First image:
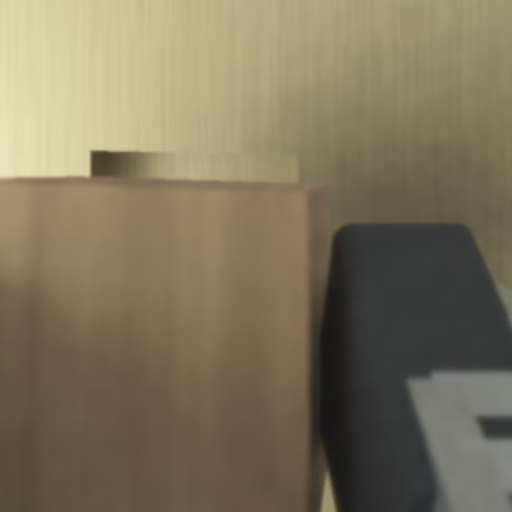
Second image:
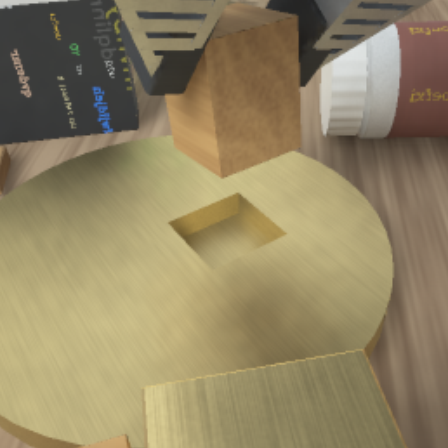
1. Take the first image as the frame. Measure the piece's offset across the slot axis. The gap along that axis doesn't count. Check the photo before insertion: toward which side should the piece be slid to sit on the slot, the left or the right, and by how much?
The left, 5 mm
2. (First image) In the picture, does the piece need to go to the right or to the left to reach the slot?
It needs to go to the left.
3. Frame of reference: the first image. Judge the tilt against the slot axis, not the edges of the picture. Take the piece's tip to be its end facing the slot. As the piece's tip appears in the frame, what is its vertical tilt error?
Tip tilted down
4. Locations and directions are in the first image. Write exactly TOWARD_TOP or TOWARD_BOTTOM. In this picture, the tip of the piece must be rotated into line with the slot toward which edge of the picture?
TOWARD_TOP
